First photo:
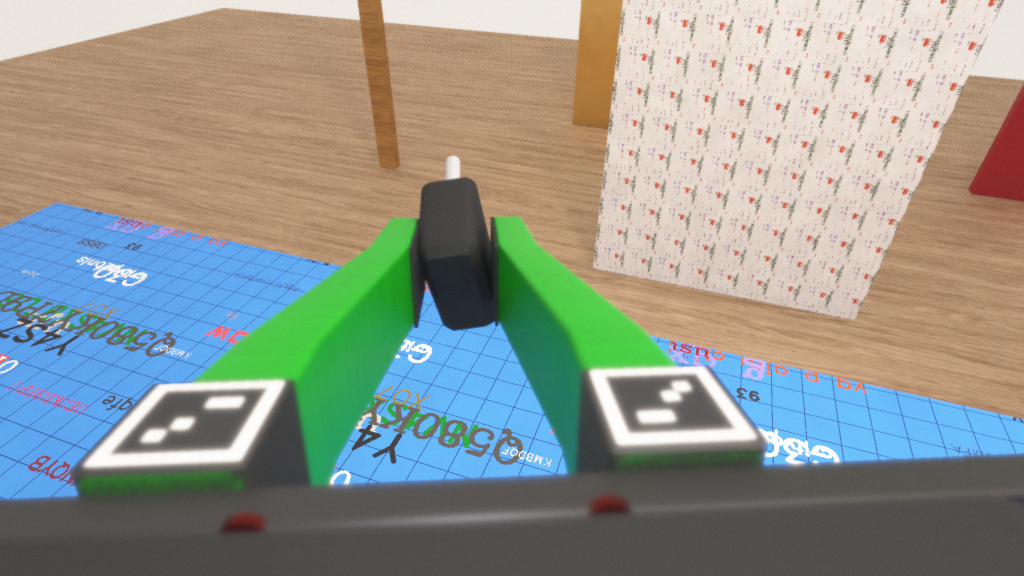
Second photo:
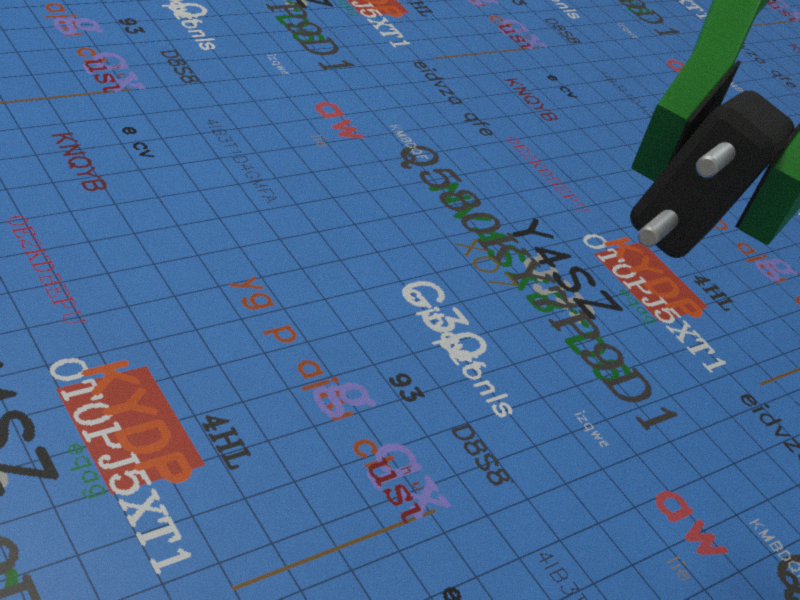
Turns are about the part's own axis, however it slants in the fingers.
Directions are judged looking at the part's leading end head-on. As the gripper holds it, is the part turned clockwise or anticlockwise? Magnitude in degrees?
10° clockwise
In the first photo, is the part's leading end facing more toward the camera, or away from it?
away
